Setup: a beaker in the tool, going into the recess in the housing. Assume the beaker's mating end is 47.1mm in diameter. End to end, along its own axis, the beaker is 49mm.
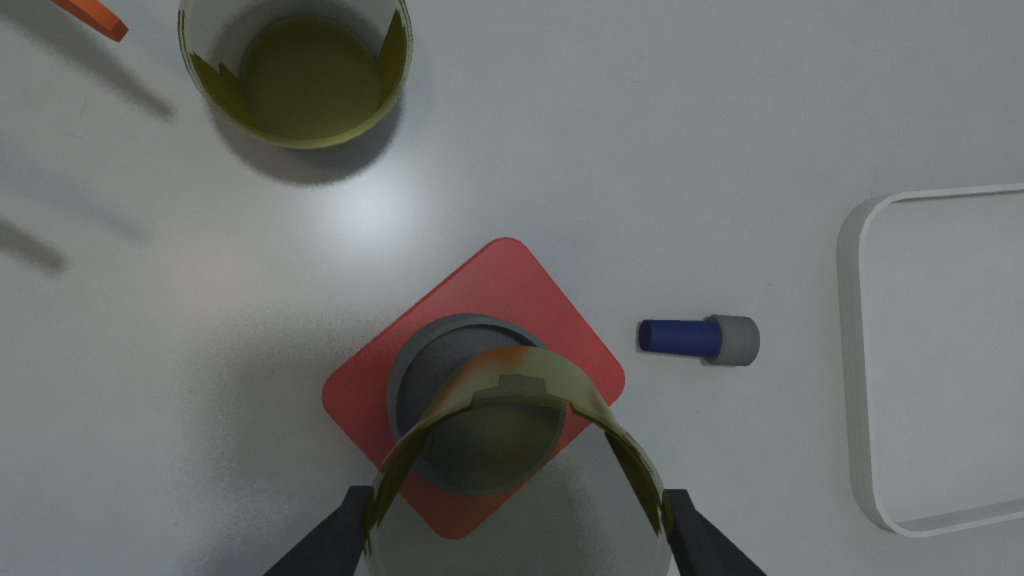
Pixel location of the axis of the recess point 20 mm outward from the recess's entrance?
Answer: (492, 420)
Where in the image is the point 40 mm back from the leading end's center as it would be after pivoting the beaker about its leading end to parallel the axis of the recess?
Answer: (562, 474)
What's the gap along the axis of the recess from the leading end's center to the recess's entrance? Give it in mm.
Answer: Can't tell exactly from nearly end-on: about 26 to 48 mm. A look from the side would settle it.
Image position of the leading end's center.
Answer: (518, 430)
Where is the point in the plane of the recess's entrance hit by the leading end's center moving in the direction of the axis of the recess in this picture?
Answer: (493, 405)
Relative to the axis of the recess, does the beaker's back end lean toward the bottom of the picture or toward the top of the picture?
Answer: down
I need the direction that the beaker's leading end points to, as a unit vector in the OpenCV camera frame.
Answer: [0.01, -0.24, 0.97]
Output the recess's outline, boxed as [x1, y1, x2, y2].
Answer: [395, 324, 560, 489]
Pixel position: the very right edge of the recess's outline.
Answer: (560, 403)
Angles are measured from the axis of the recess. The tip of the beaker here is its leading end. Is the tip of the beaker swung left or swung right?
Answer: It's swung right.
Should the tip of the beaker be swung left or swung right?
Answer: It should be swung left.
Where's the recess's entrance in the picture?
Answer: (480, 407)
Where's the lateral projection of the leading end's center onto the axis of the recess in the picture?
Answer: (502, 432)
